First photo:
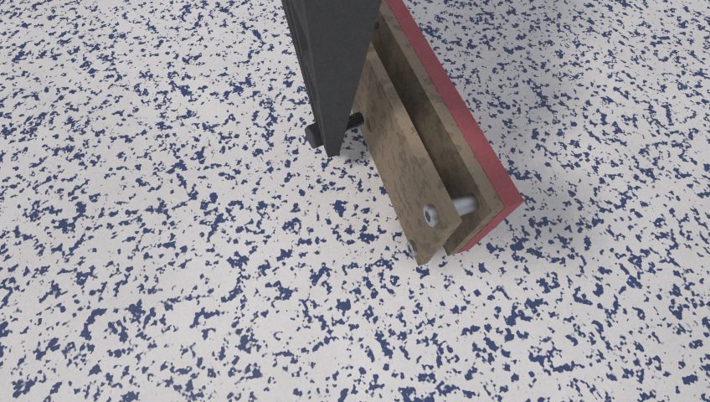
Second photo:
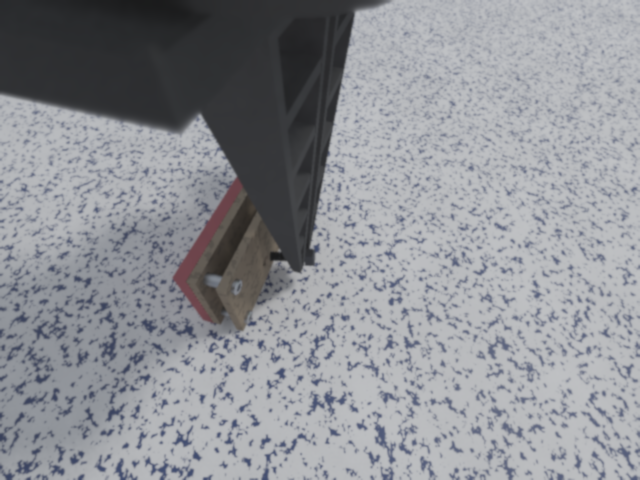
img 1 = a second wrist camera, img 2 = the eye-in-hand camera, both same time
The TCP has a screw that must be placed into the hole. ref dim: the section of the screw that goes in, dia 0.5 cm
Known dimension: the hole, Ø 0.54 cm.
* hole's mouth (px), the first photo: [368, 124]
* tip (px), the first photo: [361, 118]
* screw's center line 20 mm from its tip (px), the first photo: [311, 137]
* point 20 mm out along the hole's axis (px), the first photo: [317, 138]
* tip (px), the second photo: [270, 256]
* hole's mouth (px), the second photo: [265, 260]
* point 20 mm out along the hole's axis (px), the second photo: [304, 271]
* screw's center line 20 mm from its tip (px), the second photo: [312, 257]
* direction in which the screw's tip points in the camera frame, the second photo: [-1.00, -0.03, 0.09]
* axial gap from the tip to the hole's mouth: 0.0030 m
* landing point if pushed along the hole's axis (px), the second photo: [264, 254]
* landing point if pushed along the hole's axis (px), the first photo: [368, 115]
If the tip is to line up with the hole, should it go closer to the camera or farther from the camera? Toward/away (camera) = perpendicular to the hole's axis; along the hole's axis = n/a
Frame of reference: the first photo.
farther
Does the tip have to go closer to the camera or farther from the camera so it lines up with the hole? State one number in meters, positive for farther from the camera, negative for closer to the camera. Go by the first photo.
+0.0044
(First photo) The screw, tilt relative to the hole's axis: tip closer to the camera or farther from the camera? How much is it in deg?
farther, 11°
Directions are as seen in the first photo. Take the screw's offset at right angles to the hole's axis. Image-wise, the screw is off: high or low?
High
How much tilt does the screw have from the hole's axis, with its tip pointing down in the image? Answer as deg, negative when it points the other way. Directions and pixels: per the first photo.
-6
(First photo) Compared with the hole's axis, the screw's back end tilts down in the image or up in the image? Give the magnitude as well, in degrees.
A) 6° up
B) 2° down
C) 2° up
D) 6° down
D
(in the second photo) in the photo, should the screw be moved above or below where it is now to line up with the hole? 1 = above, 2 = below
2
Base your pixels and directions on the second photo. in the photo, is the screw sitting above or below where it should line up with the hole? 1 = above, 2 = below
1
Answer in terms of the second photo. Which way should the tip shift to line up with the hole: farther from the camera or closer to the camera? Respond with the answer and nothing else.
farther
